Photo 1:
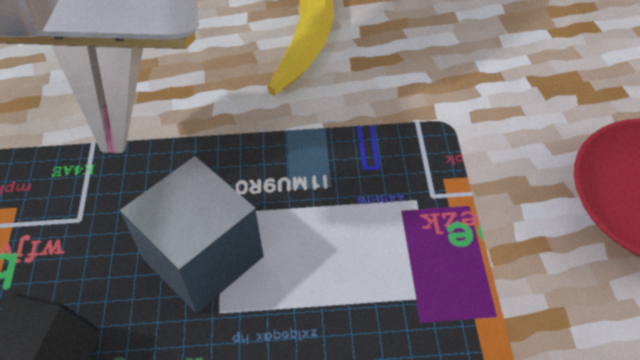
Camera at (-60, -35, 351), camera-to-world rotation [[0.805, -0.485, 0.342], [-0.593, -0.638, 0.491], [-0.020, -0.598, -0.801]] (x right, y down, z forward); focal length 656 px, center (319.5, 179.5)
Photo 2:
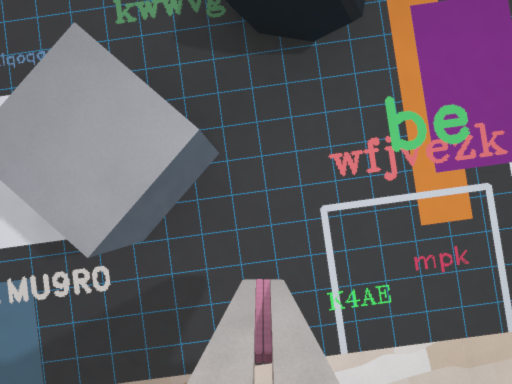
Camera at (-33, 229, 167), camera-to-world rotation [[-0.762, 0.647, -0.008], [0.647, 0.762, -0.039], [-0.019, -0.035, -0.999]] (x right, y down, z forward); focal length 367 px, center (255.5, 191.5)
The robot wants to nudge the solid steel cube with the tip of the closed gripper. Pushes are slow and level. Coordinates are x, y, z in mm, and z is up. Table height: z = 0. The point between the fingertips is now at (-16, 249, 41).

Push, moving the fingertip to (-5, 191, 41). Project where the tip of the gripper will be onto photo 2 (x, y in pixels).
(129, 171)

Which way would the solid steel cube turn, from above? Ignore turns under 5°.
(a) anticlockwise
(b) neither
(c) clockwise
b
